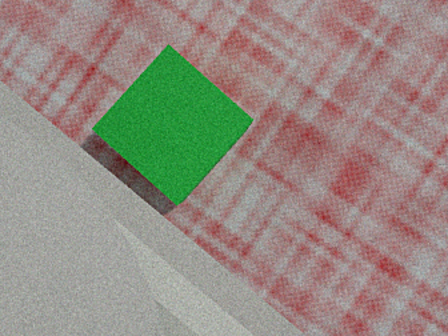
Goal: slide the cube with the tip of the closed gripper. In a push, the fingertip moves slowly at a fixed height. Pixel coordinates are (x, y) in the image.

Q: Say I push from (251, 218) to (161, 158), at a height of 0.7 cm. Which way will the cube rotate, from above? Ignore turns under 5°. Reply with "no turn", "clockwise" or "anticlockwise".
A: clockwise
